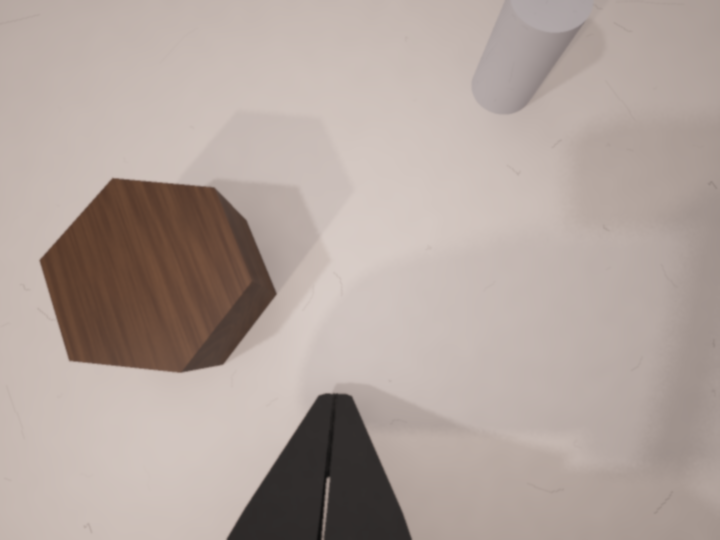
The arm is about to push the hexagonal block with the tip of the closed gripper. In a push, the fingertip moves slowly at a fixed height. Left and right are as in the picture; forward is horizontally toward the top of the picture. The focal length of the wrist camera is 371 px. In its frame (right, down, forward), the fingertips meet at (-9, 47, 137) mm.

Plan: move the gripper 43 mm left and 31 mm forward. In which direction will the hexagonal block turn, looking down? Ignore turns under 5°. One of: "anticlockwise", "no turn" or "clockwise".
no turn

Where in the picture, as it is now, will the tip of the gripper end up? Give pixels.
(226, 312)

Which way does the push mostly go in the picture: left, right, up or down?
left

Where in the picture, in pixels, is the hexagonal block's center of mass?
(172, 279)
